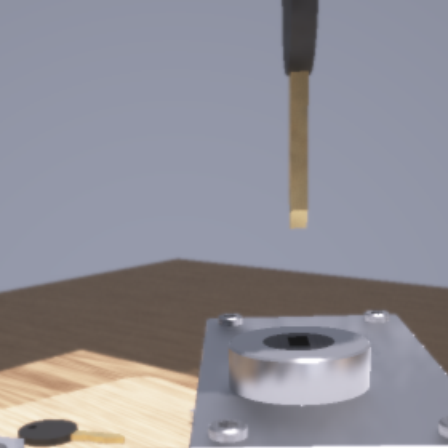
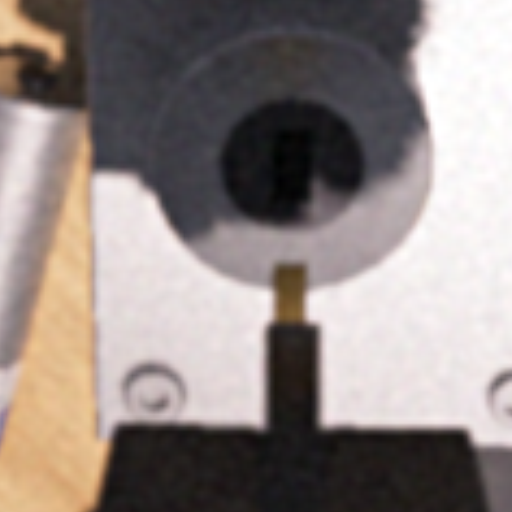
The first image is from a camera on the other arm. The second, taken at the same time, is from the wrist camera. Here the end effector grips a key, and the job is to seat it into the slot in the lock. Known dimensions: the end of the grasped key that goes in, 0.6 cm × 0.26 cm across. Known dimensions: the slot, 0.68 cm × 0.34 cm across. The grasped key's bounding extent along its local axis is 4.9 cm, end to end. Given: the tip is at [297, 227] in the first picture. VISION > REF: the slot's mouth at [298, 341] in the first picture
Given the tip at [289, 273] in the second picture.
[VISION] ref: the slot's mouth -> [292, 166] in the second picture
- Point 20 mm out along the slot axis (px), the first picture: [299, 221]
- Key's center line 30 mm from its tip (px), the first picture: [298, 27]
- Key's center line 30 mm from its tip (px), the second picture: [289, 478]
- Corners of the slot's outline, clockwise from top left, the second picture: [272, 127], [313, 128], [312, 204], [271, 204]
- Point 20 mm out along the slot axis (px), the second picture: [292, 275]
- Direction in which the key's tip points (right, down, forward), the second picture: [0.00, -0.49, 0.87]
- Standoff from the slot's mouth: 19.1 mm
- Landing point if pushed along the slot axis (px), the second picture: [289, 169]
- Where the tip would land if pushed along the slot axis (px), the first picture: [297, 341]
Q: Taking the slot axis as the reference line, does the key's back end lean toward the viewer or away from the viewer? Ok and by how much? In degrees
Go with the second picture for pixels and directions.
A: 0.0°
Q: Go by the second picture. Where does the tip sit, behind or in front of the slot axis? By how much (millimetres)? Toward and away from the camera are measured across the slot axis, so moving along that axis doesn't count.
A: Behind, 0.3 mm
